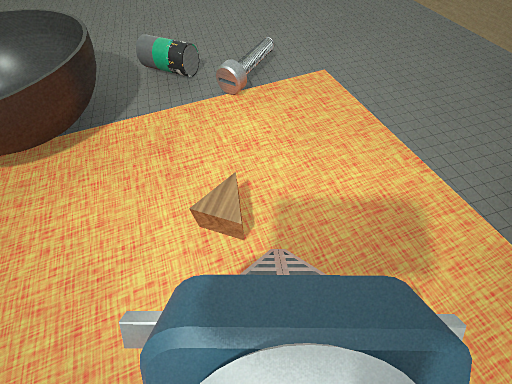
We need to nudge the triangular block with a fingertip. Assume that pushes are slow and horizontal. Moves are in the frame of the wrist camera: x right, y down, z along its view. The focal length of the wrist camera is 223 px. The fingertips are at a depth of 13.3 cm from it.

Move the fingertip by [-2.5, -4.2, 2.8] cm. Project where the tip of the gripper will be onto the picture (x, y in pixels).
[239, 185]

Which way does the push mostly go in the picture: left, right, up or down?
up

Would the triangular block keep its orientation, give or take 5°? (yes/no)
no

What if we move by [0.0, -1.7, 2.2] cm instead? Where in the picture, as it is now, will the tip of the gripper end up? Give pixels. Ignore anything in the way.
[274, 221]

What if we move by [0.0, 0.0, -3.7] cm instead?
[286, 280]

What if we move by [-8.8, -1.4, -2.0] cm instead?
[106, 238]

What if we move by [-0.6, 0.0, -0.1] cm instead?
[267, 255]
